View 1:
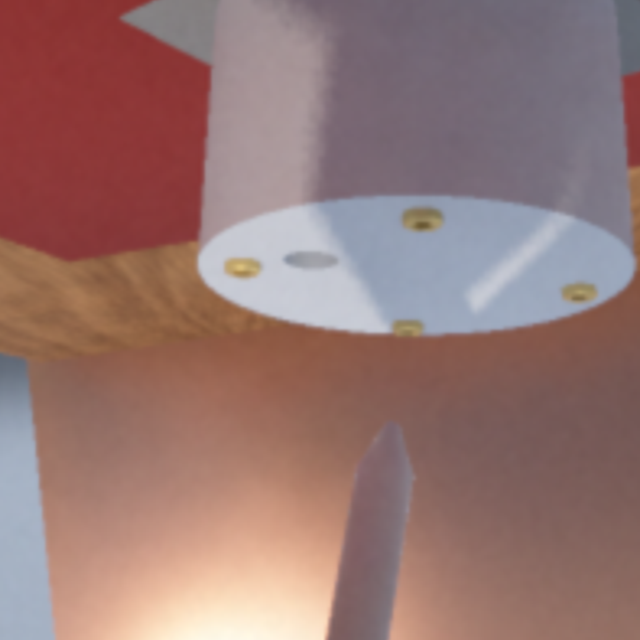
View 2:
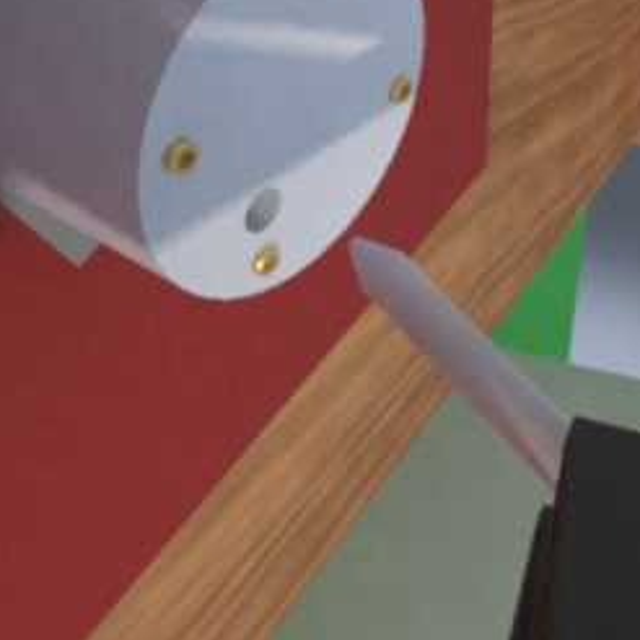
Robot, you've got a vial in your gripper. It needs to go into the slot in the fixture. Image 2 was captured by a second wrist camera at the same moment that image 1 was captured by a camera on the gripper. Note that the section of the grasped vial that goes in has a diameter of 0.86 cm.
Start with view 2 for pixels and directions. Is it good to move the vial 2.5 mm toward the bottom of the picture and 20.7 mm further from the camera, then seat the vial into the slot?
Not yet. Tilt the vial's rear end 15 degrees toward the top of the picture and 7 degrees further from the camera, pivoting on its leading end. Then make that move, and guide it straight in.

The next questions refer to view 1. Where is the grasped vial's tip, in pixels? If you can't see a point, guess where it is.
(392,425)

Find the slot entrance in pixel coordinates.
(311,260)

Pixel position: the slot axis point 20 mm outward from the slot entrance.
(307,375)

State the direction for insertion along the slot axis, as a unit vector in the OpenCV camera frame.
[0.03, -0.92, 0.39]

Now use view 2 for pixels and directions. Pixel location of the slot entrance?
(263,210)

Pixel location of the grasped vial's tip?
(354,242)

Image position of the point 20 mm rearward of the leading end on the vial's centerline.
(429,320)

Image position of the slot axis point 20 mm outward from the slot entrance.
(346,254)

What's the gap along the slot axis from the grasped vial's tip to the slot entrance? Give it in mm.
31.1 mm

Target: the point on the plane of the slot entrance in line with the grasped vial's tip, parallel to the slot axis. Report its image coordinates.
(209,166)

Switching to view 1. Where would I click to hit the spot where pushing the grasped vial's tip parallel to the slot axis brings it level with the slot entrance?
(393,230)
